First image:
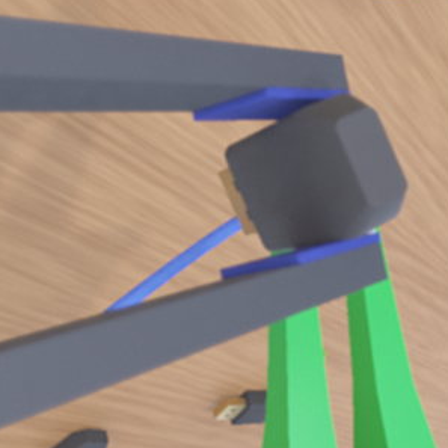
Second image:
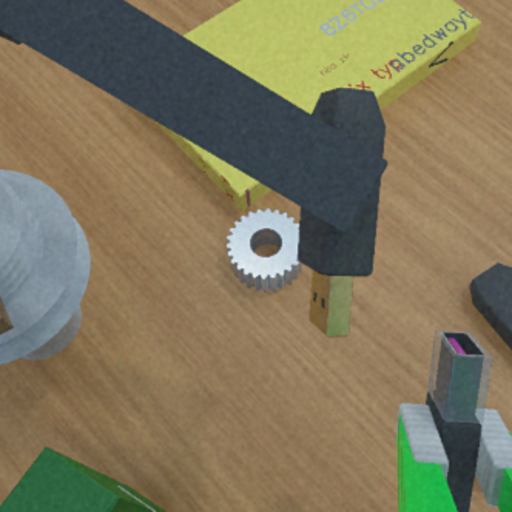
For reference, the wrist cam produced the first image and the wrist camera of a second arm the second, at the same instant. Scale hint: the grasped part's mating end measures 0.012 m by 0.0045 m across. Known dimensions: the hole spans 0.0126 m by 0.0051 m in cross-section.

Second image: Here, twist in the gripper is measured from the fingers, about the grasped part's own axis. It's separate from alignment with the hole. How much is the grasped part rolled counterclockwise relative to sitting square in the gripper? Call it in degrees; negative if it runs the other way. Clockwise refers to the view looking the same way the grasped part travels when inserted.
14
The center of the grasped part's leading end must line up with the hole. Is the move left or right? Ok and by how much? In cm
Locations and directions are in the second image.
right, 2.60 cm
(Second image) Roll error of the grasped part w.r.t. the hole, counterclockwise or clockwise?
counterclockwise
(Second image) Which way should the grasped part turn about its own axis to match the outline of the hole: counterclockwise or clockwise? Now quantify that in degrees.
clockwise, 14°
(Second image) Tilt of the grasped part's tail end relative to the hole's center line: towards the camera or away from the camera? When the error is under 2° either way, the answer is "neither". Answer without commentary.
away
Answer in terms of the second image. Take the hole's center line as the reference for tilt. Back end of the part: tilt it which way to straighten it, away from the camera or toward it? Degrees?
Toward the camera, 4°
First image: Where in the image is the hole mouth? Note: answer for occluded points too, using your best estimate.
(368,186)
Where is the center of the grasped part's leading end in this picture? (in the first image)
(242,199)
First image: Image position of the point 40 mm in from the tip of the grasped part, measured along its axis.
(355,162)
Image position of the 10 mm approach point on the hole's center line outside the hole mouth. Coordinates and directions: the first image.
(396,182)
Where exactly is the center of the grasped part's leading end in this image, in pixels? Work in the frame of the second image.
(327,328)
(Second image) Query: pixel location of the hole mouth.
(462,343)
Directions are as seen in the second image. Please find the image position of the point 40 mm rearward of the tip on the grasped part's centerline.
(344,117)
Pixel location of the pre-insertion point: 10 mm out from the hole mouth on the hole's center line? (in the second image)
(469,293)
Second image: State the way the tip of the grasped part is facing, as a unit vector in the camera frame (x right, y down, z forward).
[-0.07, 0.98, 0.18]
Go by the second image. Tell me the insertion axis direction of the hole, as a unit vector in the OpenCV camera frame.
[-0.07, 0.97, 0.25]
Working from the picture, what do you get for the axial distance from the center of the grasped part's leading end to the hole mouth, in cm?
0.08 cm
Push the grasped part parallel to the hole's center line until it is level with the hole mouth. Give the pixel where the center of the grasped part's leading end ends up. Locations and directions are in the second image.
(327,332)
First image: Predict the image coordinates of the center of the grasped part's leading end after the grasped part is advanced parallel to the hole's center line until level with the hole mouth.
(240,199)
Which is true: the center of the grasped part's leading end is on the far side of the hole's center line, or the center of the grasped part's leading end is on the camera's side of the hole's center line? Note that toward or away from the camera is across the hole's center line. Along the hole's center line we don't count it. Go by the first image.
camera's side
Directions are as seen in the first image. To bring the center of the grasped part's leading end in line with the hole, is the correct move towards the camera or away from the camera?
away
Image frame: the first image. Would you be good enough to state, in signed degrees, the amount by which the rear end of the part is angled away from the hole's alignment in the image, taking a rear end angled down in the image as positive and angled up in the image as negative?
-4°
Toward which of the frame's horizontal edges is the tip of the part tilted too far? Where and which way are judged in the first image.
Toward the bottom edge
